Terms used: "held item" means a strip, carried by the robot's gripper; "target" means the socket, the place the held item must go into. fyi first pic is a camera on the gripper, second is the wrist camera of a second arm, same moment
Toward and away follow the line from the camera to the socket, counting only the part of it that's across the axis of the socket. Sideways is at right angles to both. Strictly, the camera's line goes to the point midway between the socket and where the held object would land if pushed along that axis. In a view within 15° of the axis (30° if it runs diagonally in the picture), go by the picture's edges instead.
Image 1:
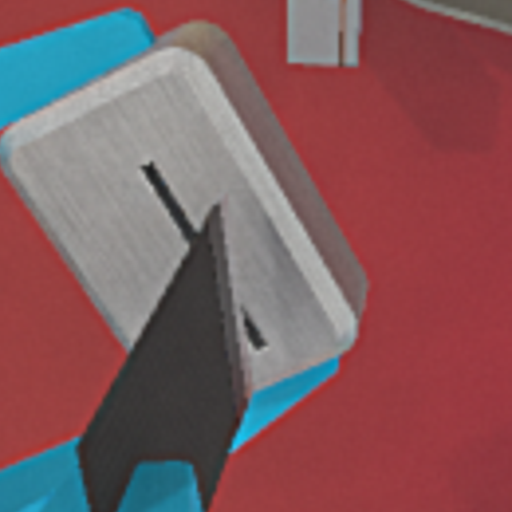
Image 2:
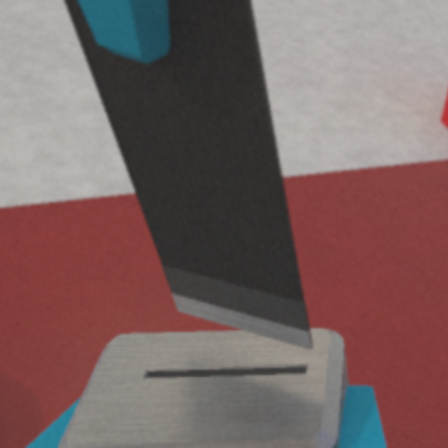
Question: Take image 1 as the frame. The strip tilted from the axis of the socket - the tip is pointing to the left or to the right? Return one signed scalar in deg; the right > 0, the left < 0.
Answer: 0.0

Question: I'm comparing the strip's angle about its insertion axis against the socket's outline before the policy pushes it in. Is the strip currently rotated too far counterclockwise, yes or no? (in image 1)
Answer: No.
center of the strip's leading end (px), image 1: (237, 294)
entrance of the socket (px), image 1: (205, 261)
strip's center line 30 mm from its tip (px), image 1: (182, 418)
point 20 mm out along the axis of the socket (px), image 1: (168, 332)
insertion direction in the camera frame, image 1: [0.01, -0.47, 0.88]
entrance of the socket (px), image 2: (225, 371)
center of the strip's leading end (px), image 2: (243, 328)
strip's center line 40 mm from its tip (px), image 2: (176, 87)
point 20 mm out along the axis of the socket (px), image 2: (195, 278)
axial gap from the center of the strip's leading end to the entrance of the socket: 6 mm
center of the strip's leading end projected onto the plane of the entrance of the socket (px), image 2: (250, 354)
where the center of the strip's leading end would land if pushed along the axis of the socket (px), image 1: (247, 274)
